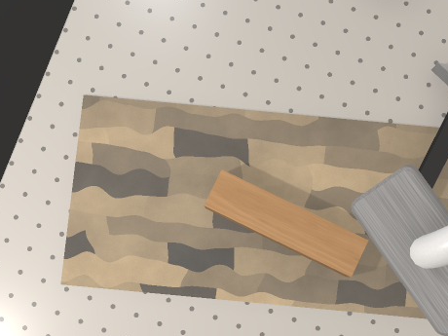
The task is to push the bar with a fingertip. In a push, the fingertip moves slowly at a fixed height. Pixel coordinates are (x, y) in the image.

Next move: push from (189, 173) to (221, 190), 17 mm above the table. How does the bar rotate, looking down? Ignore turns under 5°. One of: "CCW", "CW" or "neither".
neither
